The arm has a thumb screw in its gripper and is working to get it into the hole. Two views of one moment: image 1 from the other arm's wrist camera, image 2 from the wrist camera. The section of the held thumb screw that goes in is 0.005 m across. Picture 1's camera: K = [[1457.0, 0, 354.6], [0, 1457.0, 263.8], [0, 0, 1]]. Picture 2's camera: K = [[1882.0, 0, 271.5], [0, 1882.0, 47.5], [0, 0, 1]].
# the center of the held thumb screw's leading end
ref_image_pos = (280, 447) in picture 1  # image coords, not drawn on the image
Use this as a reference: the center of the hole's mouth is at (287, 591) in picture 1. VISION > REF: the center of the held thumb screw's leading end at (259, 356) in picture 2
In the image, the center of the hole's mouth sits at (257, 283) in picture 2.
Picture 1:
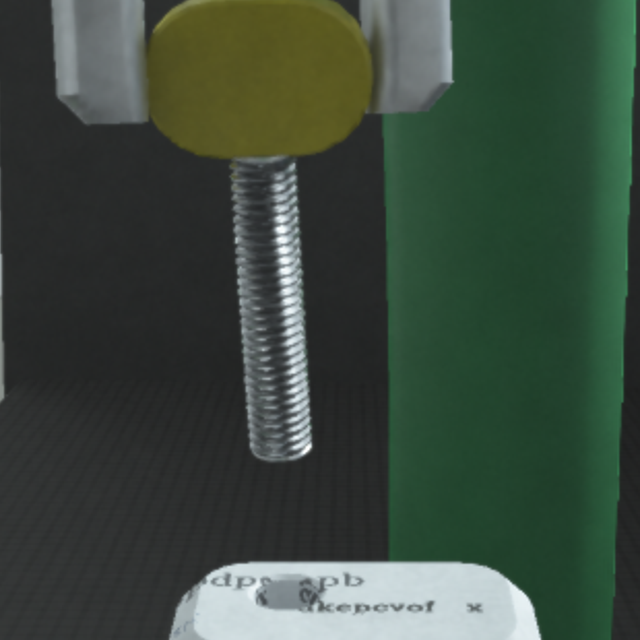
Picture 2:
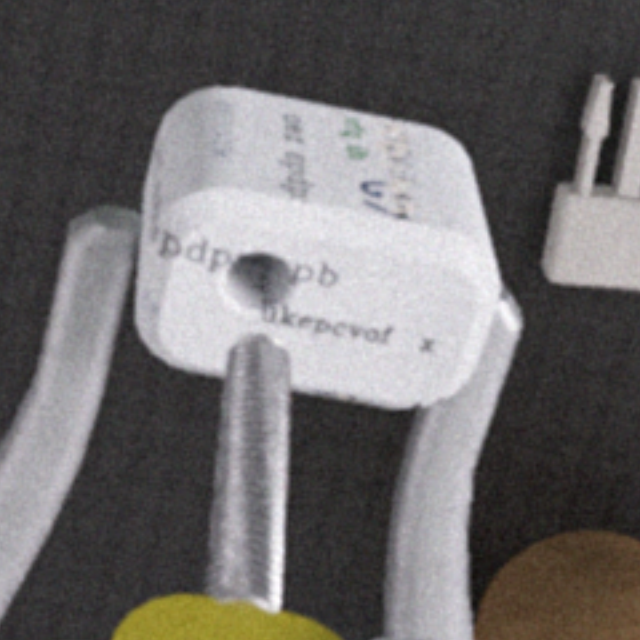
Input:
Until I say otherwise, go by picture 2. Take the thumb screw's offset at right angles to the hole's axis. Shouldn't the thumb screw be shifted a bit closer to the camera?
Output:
No
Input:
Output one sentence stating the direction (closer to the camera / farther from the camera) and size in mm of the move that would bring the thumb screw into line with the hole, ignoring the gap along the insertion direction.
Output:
Move it 1.2 mm farther from the camera.
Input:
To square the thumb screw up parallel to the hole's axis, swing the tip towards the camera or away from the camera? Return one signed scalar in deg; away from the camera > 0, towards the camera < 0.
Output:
+7.3
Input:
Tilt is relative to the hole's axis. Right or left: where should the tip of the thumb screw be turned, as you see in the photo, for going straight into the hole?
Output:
left
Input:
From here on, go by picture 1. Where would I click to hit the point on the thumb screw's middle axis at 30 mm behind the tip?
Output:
(257, 83)
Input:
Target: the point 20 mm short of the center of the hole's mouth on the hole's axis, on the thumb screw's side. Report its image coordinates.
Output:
(283, 357)
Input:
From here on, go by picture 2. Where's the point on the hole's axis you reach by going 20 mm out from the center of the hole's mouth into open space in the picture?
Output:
(263, 435)
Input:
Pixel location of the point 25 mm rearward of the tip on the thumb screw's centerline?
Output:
(241, 622)
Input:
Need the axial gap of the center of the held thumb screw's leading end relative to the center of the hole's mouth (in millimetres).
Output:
12.0 mm
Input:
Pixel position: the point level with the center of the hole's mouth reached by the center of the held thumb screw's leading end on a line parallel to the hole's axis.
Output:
(256, 270)
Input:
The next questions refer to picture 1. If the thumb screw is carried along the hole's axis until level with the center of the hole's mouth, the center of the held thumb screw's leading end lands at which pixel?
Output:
(282, 584)
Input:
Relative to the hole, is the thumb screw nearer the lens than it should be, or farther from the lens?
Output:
Farther
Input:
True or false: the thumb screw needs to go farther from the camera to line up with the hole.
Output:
False
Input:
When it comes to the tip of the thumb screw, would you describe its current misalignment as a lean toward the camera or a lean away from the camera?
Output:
Away
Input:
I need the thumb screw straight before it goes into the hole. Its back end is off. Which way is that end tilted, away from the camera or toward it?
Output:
Toward the camera.
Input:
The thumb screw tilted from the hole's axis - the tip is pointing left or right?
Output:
Right
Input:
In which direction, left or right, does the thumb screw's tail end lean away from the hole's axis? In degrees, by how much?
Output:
Left, 2.4°
